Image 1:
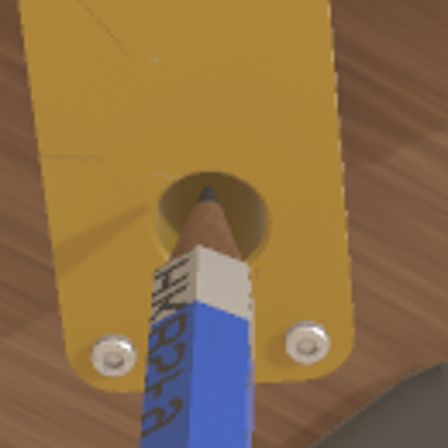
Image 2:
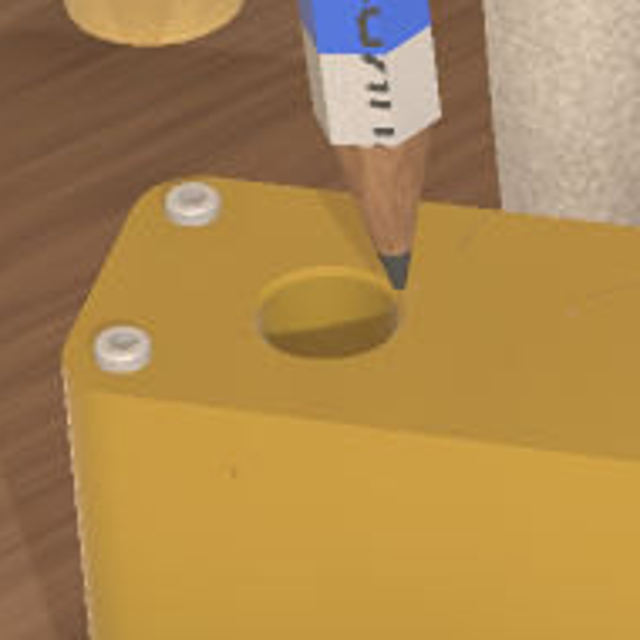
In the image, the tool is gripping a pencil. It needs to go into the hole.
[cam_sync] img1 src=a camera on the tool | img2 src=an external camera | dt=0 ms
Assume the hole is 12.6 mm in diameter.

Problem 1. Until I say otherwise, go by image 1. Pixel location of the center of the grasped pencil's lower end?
[208, 190]
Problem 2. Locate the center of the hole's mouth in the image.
[210, 224]
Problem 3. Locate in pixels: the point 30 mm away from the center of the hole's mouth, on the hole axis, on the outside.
[201, 385]
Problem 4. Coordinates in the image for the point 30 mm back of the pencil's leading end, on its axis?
[200, 374]
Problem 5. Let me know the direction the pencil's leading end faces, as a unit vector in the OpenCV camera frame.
[0.00, -0.41, 0.91]
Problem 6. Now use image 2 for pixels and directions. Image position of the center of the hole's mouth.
[328, 312]
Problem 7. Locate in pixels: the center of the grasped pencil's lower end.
[399, 286]
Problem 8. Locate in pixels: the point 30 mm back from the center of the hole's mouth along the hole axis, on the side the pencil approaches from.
[315, 12]
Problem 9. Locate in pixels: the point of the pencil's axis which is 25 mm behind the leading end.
[366, 32]
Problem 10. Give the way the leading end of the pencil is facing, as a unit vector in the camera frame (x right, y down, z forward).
[0.12, 0.72, 0.68]
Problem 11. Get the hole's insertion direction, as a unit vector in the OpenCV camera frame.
[0.03, 0.71, 0.71]
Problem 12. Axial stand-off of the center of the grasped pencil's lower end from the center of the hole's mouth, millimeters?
4 mm
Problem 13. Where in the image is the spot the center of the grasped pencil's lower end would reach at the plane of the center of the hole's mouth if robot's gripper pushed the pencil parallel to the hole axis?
[400, 325]
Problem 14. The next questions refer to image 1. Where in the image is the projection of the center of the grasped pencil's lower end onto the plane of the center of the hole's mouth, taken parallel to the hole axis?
[209, 171]
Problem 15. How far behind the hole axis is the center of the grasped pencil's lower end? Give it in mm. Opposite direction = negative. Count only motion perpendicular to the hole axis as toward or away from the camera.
-7
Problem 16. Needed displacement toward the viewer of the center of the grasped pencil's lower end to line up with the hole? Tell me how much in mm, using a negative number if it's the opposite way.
-7
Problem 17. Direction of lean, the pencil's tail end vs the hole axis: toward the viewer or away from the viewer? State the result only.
Away
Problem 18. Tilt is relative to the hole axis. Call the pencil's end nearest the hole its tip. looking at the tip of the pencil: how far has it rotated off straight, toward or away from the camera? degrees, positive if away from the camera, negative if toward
-5°
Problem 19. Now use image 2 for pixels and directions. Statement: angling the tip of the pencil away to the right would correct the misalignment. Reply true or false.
false
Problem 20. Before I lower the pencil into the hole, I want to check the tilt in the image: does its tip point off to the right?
Yes
